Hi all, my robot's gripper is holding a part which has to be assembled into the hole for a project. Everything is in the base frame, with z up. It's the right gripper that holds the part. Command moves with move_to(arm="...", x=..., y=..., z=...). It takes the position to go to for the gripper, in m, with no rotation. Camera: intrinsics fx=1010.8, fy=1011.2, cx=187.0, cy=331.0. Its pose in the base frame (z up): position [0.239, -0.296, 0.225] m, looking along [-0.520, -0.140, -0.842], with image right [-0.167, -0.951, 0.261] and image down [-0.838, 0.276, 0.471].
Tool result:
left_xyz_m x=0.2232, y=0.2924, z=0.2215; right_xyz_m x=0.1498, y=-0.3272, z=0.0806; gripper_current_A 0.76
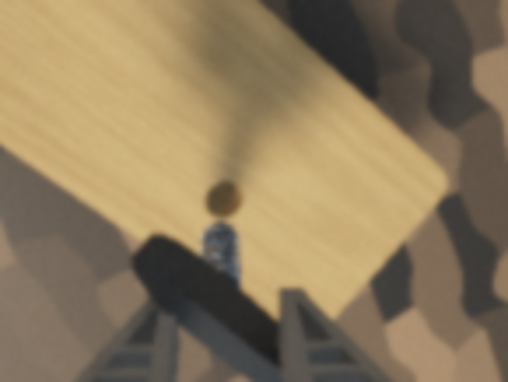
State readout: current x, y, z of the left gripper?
x=0.2232, y=0.2924, z=0.2215
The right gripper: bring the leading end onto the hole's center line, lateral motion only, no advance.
move_to(arm="right", x=0.1519, y=-0.3324, z=0.0806)
